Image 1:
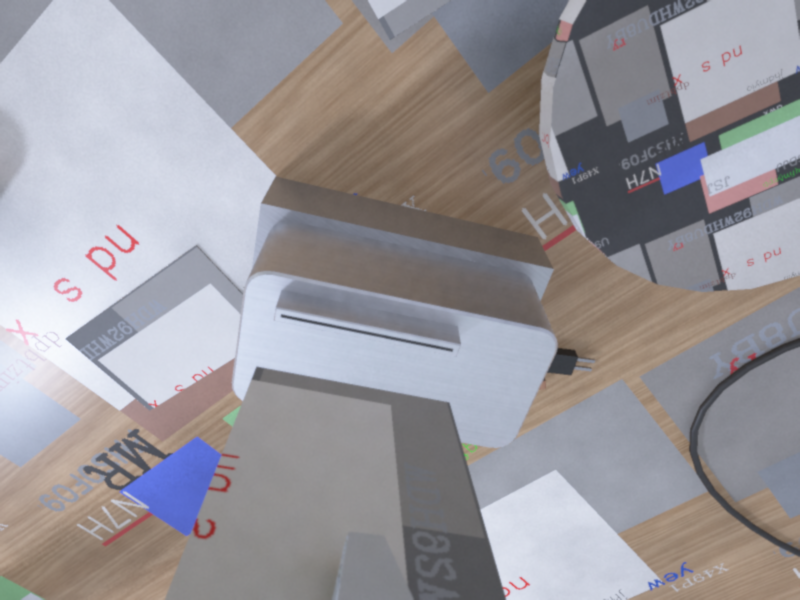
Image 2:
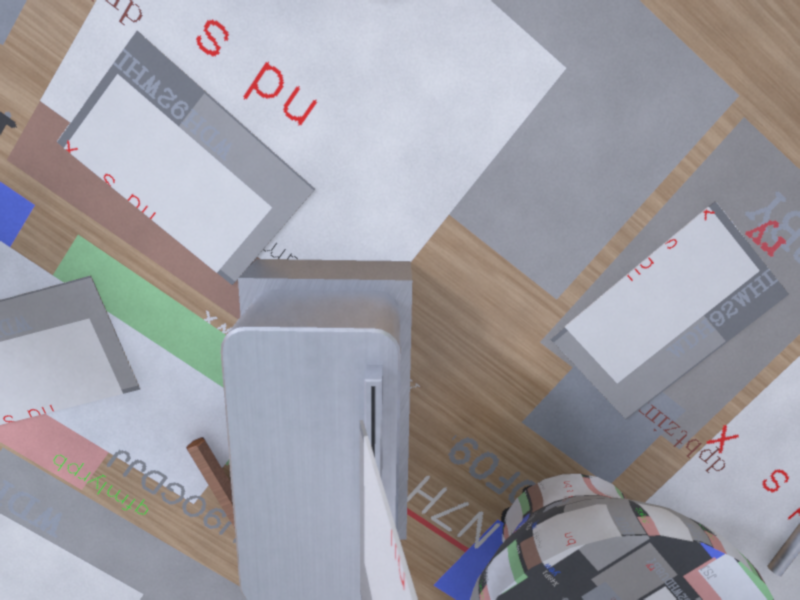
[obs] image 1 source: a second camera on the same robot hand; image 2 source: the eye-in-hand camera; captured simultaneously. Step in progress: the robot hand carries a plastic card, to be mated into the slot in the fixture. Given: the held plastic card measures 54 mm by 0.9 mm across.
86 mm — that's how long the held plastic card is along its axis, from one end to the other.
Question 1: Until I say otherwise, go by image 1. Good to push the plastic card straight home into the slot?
Not yet. Tilt the plastic card's back end 2 degrees to the left and 12 degrees away from the viewer, pivoting on its tip. Move the plastic card 3 mm to the right and 2 mm toward the viewer. Then slide it straight in.
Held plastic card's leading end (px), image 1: (354, 385)
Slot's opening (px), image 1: (368, 333)
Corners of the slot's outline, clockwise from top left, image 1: (284, 314), (450, 348), (449, 351), (283, 318)
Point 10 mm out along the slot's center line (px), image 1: (367, 352)
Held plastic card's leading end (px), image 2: (361, 510)
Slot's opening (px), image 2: (373, 467)
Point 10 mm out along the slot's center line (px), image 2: (371, 487)
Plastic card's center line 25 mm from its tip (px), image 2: (377, 580)
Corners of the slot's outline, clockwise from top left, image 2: (371, 389), (375, 389), (374, 538), (370, 538)
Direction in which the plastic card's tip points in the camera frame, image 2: [-0.21, -0.30, 0.93]
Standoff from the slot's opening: 24 mm
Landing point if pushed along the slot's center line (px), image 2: (365, 460)
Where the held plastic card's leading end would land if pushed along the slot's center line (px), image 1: (359, 337)

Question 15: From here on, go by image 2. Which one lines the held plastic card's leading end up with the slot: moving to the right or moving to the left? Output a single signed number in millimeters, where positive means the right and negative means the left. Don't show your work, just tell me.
2

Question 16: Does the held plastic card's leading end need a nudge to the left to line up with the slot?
No
